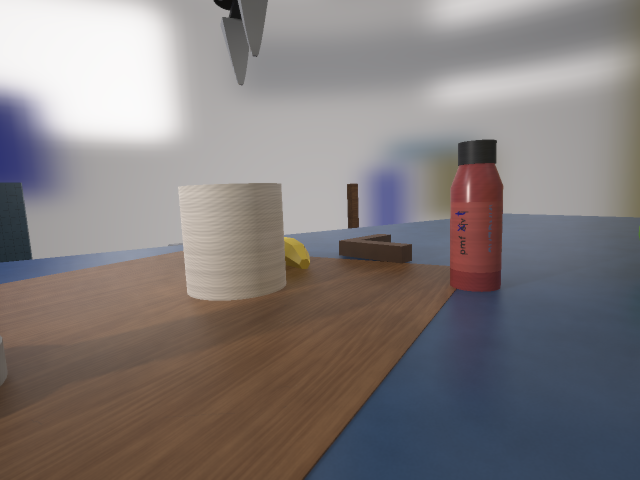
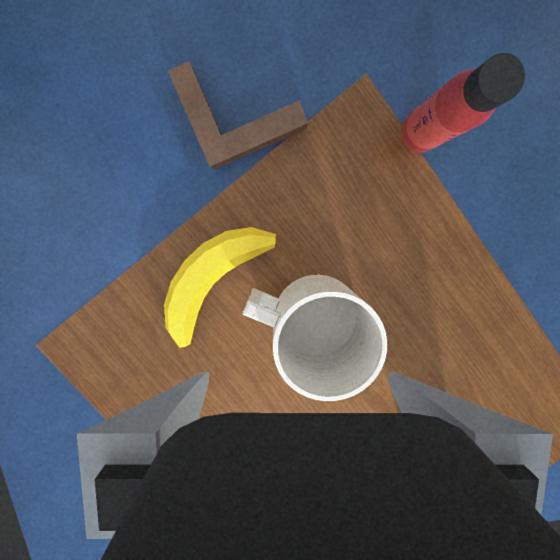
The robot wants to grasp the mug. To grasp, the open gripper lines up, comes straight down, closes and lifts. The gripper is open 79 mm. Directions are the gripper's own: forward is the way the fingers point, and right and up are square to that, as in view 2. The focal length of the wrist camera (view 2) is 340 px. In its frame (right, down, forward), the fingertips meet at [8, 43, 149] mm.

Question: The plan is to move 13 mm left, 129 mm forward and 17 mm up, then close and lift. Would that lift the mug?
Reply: No
